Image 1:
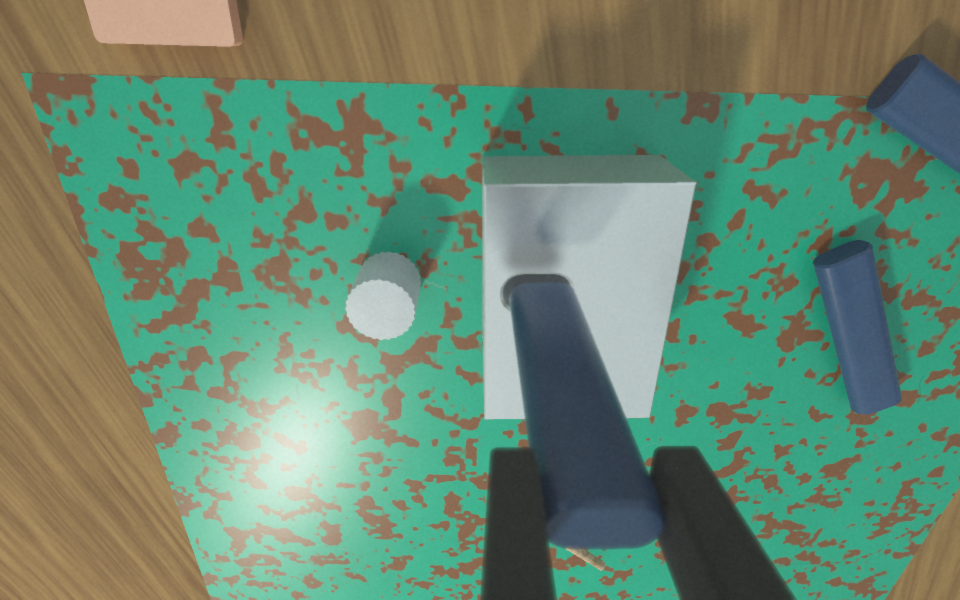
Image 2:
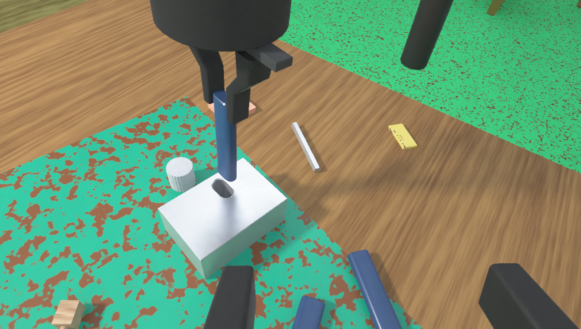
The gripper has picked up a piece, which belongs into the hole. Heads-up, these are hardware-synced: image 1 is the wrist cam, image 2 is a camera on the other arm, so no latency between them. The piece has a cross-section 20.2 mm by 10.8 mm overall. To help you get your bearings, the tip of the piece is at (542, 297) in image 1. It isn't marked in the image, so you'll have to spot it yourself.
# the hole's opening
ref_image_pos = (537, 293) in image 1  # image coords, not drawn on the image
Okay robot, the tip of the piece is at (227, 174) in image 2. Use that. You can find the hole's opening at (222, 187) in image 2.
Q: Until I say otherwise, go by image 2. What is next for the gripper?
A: Move the piece 5 mm to the left and 4 mm toward the viewer. Then push it straight in.
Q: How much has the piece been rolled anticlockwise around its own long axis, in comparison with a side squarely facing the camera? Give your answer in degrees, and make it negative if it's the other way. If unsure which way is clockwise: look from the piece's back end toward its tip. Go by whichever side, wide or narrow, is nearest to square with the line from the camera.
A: +35
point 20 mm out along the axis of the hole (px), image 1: (544, 325)
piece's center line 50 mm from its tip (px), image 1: (569, 399)
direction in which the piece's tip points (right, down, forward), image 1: [0.00, -0.44, 0.90]
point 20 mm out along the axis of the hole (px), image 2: (221, 173)
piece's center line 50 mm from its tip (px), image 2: (226, 132)
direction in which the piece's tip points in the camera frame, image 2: [-0.11, 0.67, 0.73]
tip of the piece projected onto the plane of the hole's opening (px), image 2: (228, 184)
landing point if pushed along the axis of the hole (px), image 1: (537, 277)
